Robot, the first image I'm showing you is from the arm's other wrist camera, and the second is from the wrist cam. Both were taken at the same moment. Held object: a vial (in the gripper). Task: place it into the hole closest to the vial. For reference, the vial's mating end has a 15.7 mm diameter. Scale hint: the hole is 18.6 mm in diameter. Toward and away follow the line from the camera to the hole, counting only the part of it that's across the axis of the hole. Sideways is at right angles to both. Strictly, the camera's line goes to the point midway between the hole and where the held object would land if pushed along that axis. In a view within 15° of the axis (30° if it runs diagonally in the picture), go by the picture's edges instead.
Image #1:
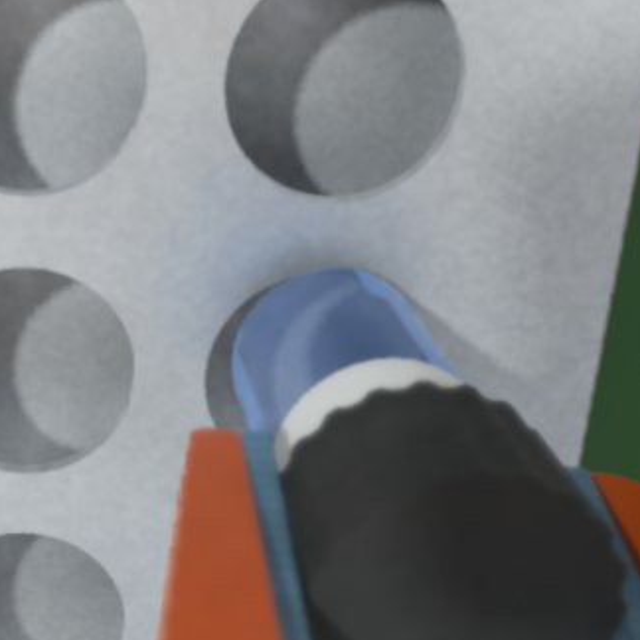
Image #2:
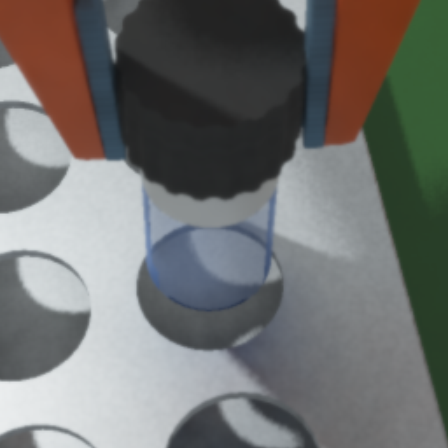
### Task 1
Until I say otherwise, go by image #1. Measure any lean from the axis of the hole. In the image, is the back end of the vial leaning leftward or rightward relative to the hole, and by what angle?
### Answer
Rightward, 2°

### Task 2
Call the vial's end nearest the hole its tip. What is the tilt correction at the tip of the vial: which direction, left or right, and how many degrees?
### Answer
Right, 2°

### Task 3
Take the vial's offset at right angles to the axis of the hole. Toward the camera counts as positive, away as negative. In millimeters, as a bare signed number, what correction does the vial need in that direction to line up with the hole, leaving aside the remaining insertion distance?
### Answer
-2.3

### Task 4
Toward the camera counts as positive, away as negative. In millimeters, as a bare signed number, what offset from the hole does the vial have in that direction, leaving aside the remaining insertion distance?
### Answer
2.3

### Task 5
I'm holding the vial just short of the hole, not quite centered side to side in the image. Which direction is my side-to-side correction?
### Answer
Leftward.

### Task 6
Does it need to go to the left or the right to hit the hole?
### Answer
left

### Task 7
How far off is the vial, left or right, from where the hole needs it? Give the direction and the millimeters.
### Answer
1.5 mm right
